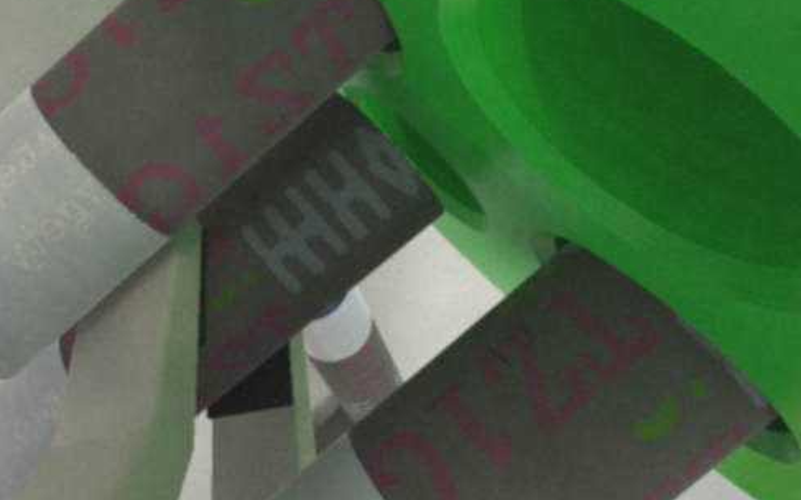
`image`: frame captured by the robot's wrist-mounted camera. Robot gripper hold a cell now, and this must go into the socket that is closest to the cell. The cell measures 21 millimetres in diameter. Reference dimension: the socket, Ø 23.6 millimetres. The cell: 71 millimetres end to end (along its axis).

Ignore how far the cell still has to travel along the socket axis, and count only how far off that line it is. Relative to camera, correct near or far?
Far
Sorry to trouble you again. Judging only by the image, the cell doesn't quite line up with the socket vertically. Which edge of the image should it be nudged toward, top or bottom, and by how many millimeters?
Bottom, 3 mm
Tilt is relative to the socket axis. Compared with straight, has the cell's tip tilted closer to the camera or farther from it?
Closer to the camera.
